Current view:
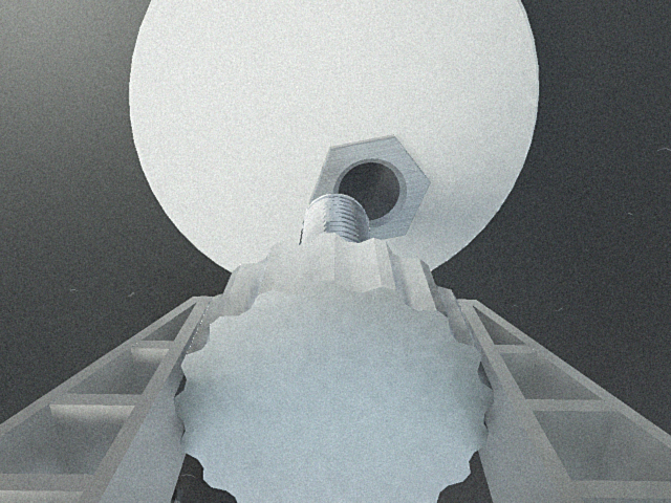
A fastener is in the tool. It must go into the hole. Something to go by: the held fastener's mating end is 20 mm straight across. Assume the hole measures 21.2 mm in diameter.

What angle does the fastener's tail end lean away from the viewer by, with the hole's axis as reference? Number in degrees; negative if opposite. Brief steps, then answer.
Leading end at (335, 223)
50 mm back along its center line: (334, 310)
If it were straight, that would be at (358, 325)
The difference has a component of 20.6 px toward the viewer
At about 3.84 px/mm, that's 20.6 / 3.84 = 5.4 mm
Its tail end leans asin(5.4 / 50) = 6° that way, so its leading end points away from the viewer
Answer: -6
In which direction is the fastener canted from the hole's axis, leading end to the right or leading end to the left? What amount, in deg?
Right, 4°
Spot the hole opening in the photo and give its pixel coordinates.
(370, 194)
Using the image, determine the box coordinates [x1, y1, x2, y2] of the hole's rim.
[338, 164, 401, 222]
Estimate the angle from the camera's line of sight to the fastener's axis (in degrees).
21°
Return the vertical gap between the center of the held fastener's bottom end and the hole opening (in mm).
21.0 mm
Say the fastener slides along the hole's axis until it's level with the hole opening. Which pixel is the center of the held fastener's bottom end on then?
(329, 196)
